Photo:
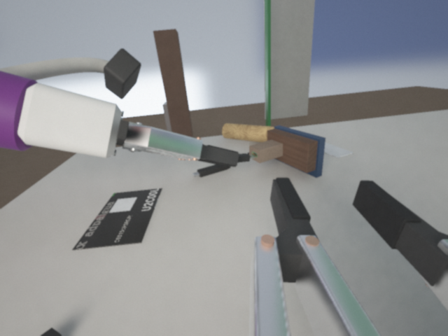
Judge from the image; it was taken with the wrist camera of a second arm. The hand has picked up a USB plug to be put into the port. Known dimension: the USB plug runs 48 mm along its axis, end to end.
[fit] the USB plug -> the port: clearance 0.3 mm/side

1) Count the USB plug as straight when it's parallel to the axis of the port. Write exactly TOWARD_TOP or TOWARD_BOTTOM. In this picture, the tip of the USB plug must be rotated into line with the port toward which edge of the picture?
TOWARD_TOP

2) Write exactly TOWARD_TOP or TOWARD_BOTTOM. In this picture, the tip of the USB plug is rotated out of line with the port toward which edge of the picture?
TOWARD_BOTTOM

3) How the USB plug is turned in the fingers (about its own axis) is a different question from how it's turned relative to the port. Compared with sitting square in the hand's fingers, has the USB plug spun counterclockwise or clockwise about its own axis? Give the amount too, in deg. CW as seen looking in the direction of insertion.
Hard to tell from this view: probably between 58° clockwise and 2° counterclockwise. I'd look again from closer, or from another side.

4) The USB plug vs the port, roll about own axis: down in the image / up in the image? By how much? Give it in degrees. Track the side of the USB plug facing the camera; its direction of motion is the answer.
Unclear from this view: probably between 50° up and 9° down. A closer look or another angle would help.

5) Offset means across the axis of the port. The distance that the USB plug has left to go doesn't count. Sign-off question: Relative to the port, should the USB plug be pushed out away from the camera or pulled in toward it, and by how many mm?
In toward the camera, 3.9 mm

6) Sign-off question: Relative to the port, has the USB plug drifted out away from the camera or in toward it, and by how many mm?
Out away from the camera, 3.9 mm

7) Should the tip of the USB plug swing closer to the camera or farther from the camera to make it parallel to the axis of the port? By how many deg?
Hard to tell from this view: probably between 24° closer and 3° farther. I'd look again from closer, or from another side.

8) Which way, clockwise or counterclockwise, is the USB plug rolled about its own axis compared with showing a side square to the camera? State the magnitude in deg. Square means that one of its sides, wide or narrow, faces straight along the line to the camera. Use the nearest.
Unclear from this view: probably between 46° clockwise and 13° counterclockwise. I'd look again from closer, or from another side.
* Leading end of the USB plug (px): (252, 156)
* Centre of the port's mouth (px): (254, 154)
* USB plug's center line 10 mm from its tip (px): (245, 157)
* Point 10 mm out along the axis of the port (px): (247, 156)
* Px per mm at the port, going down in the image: 0.9
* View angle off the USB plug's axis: 58°
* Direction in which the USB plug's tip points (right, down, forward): [0.90, -0.10, 0.42]
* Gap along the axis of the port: 0.5 mm
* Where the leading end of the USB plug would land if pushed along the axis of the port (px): (253, 156)
